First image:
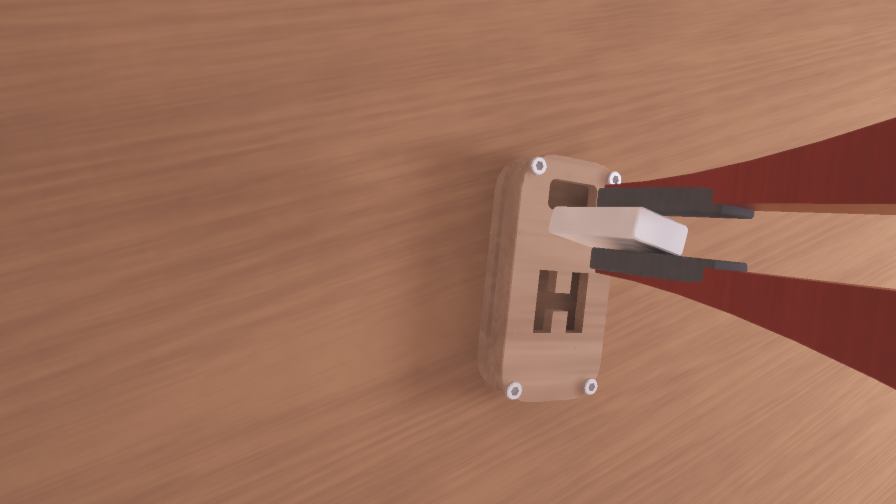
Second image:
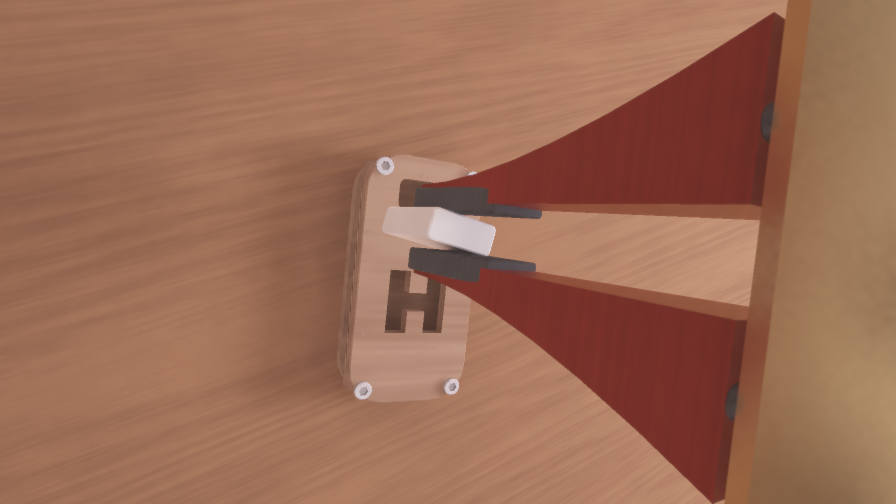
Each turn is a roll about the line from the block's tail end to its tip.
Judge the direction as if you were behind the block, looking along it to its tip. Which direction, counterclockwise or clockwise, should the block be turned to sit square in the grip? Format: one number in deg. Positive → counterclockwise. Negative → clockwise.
10.9

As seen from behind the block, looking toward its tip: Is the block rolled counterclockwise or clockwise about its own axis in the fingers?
clockwise

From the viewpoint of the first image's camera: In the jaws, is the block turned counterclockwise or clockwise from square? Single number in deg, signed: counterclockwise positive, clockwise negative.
-10.9
